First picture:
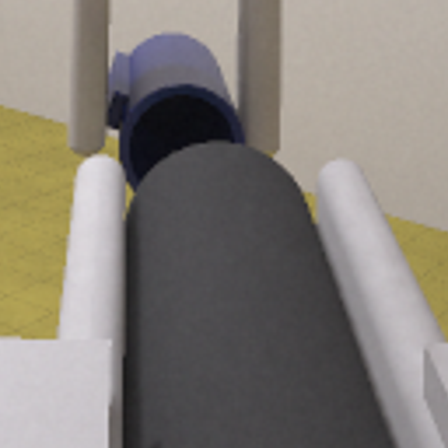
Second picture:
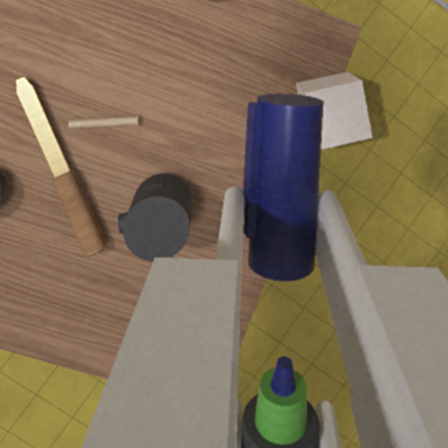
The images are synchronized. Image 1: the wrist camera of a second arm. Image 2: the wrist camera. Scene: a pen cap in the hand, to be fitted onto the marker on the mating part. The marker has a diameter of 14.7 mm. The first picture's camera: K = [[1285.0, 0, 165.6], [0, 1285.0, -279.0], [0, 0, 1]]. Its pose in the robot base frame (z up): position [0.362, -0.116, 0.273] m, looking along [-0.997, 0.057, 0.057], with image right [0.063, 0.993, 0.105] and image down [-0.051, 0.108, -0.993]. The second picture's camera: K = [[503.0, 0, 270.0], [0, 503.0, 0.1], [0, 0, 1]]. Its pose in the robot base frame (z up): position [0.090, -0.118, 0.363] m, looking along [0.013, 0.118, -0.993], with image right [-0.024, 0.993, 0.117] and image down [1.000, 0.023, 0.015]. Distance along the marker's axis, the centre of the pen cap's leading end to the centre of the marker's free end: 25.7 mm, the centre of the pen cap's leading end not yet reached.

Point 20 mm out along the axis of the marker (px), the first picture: (200, 128)
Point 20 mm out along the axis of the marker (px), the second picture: (289, 294)
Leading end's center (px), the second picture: (281, 263)
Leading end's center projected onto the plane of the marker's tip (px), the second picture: (275, 348)
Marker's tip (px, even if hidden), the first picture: (209, 179)
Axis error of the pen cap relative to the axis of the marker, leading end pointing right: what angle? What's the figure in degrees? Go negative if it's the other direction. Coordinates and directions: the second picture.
1
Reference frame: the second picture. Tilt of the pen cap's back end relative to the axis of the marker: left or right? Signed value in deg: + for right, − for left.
-1
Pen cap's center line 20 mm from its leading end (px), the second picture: (285, 193)
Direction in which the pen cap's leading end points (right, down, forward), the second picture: [-0.06, 1.00, -0.01]
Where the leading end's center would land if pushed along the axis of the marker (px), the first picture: (190, 218)
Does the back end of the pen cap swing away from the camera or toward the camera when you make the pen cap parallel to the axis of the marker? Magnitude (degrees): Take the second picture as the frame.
Toward, 5°
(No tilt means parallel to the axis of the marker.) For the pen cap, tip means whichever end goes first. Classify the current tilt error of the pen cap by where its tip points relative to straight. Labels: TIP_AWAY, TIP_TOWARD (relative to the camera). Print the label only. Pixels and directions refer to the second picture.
TIP_TOWARD
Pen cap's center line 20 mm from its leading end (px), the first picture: (177, 118)
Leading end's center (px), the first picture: (182, 149)
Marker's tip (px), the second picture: (284, 362)
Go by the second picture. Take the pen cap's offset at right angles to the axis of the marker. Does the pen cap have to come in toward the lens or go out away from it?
in
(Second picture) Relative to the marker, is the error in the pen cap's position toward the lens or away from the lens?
Away from the lens
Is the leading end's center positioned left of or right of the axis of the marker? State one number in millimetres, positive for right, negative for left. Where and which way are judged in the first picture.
-3.1
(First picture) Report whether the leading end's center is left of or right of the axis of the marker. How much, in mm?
Left, 3.1 mm
